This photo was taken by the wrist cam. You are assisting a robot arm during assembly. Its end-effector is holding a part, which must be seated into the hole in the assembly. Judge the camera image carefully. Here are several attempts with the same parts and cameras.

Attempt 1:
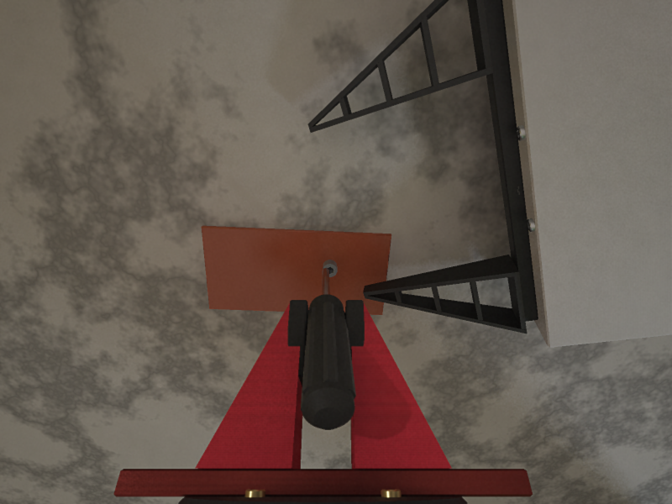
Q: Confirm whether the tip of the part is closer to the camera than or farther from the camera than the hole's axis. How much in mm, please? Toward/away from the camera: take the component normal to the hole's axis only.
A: closer, 1 mm
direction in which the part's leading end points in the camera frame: [-0.04, -0.34, 0.94]

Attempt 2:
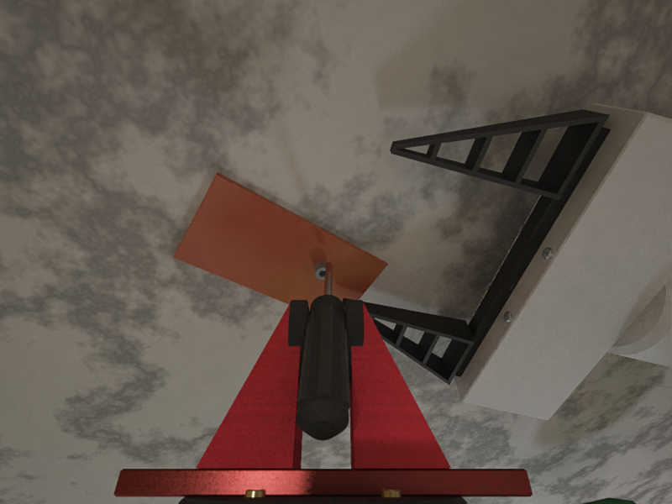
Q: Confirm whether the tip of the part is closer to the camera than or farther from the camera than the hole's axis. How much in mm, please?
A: closer, 4 mm
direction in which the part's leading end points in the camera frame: [0.00, -0.41, 0.91]

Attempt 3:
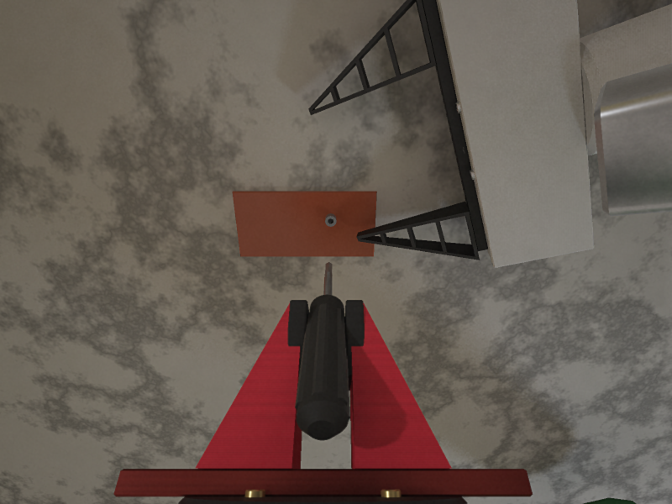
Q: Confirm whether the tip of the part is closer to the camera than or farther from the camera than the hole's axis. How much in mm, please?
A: 0 mm
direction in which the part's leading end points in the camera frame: [0.00, -0.41, 0.91]

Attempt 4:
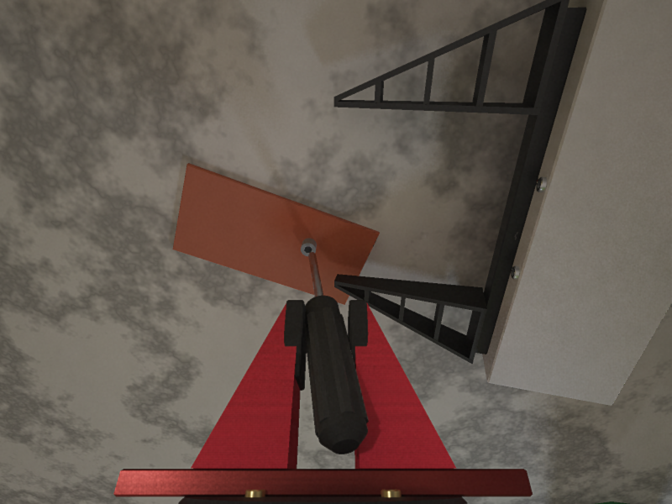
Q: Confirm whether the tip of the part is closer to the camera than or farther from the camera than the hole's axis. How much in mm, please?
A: 0 mm
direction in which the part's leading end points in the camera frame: [-0.15, -0.54, 0.83]

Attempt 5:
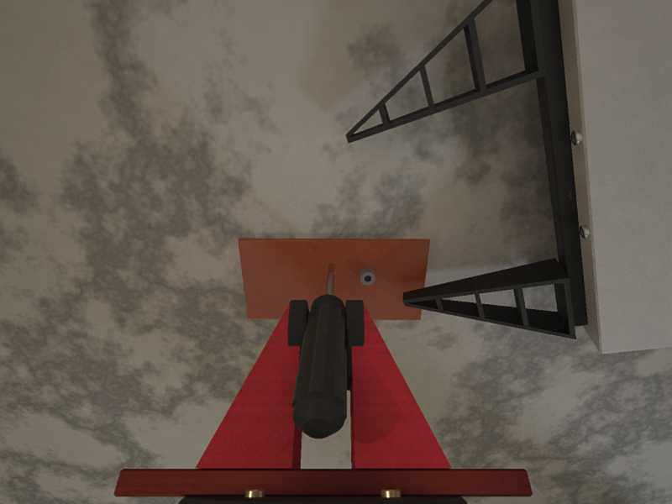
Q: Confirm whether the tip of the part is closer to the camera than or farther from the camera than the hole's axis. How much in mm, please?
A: closer, 8 mm
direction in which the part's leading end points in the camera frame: [0.03, -0.40, 0.92]

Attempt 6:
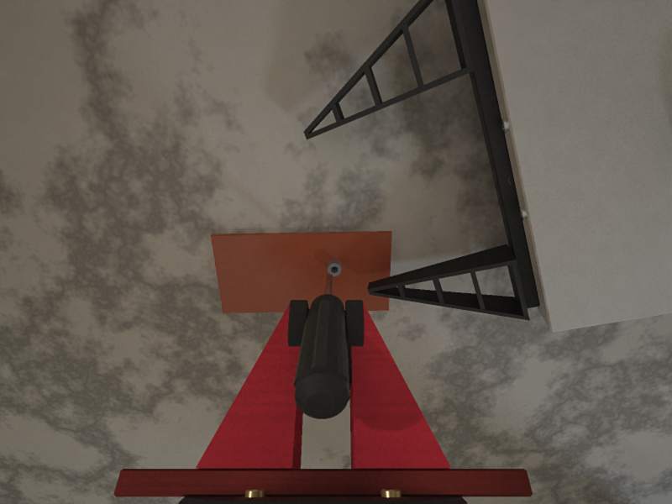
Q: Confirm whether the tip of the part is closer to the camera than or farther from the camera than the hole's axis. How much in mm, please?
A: closer, 1 mm
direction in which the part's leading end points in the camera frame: [0.00, -0.27, 0.96]
